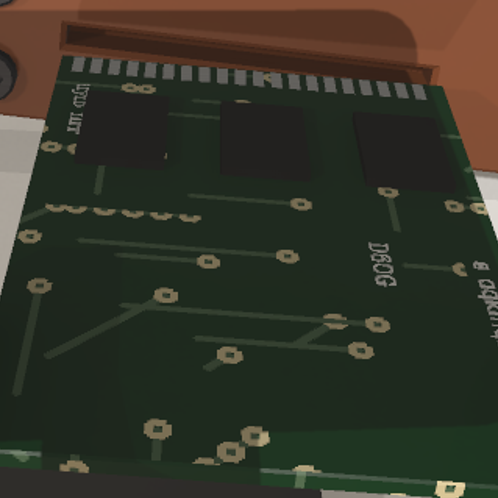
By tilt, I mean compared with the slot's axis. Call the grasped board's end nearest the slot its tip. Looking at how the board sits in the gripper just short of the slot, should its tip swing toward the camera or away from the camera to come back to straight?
Its tip should swing 7° away from the camera.
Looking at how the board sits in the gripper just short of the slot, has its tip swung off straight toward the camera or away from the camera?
Its tip has swung 7° toward the camera.
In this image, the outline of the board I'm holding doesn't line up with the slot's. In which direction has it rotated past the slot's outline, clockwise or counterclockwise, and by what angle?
Counterclockwise, 2°.
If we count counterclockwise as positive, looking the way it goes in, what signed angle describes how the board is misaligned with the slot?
2°
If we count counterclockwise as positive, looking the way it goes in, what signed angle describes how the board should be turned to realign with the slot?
-2°
